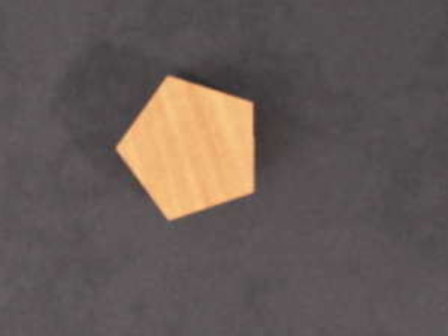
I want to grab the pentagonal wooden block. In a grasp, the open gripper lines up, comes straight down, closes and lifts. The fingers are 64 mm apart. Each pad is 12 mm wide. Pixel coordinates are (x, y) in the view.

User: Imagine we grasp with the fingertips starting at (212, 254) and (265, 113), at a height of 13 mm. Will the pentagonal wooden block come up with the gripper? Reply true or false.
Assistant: false
